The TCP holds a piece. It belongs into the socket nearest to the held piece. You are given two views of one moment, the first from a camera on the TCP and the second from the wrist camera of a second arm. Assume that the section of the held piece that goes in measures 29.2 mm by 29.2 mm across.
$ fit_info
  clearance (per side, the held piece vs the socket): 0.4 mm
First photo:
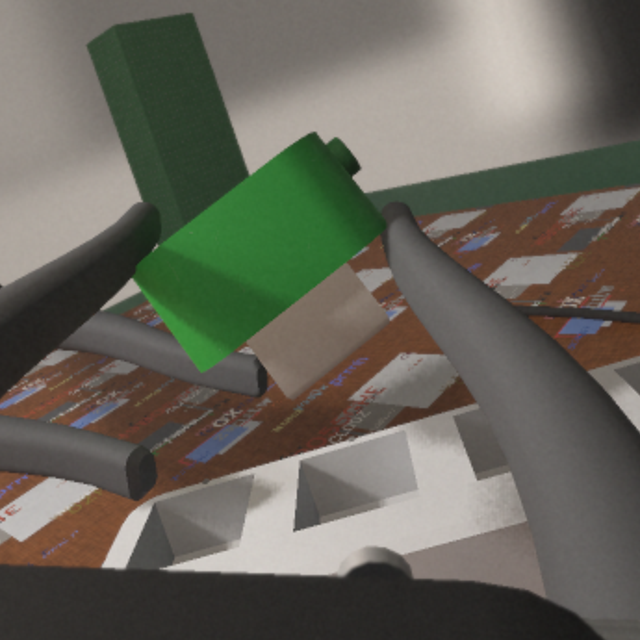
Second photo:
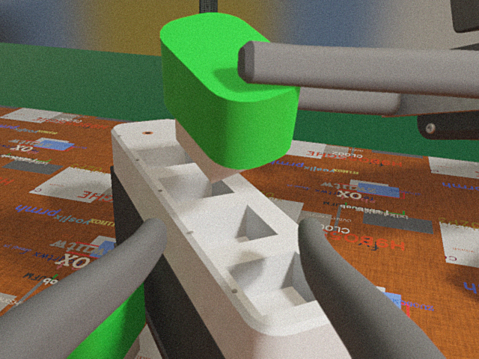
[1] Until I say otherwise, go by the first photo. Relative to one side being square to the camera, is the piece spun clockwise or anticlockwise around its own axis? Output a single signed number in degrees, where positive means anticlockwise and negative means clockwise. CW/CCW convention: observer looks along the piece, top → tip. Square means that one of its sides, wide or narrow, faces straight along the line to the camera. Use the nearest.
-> -3
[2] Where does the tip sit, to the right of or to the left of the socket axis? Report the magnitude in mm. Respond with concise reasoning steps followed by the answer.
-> Tip at [338, 350], socket at [353, 476]
Gap along the axis ≈ 31.4 mm
Pushed straight in, it lands at [378, 467]
Its miss has a component of 26.6 px to the right
Scale that way ≈ 4.01 px/mm
Offset = 26.6 / 4.01 = 6.6 mm
Answer: 6.6 mm right
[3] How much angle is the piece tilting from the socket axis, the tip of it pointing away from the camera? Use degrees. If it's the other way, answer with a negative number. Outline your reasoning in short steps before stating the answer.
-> If it were straight, the piece would be seen about 70° from end-on
It's seen about 80° from end-on
Its top leans 80 - 70 = 10° further from the camera, so its tip points nearer to the camera
Answer: -10
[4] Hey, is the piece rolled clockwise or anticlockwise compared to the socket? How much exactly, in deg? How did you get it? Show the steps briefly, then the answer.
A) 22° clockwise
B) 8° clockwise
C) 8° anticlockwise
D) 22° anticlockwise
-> Across its tip, its midline runs from [293, 386] to [382, 315]
Matched to the socket, that would run from [294, 383] to [382, 317]
So it's rolled about 8° anticlockwise
Answer: C
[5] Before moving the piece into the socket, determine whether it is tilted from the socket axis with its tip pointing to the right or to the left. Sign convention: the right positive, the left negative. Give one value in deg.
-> 18
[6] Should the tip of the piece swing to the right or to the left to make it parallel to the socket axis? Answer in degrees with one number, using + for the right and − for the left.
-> -18
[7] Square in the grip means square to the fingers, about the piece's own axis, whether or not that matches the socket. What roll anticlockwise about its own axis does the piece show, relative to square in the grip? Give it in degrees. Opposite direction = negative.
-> 3
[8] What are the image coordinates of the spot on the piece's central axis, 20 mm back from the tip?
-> [288, 285]
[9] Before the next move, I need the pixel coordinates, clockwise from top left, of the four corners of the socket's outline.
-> [299, 460], [405, 429], [419, 496], [293, 532]
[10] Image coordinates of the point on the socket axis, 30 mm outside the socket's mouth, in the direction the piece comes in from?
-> [314, 365]
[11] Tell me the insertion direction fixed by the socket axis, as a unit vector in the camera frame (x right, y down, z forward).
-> [0.33, 0.94, 0.05]
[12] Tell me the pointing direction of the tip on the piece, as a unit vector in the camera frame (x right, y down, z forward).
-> [0.61, 0.78, -0.12]
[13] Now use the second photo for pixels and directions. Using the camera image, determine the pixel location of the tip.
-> [224, 151]
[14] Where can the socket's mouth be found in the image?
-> [230, 224]
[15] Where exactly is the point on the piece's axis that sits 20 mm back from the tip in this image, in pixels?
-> [225, 112]
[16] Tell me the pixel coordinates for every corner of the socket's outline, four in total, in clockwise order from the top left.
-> [185, 215], [247, 204], [278, 234], [211, 249]
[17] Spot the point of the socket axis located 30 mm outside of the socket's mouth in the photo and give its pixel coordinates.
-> [232, 159]
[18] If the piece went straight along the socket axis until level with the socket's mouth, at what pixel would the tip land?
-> [222, 218]
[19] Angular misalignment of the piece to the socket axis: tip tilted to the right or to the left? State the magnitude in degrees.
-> 1° left
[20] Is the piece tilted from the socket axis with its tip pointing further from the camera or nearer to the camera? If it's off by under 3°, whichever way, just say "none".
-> Further
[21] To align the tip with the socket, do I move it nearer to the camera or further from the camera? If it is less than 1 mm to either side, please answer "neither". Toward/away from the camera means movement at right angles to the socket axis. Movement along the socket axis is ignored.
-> Nearer
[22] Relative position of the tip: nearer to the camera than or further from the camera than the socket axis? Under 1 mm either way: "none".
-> Further
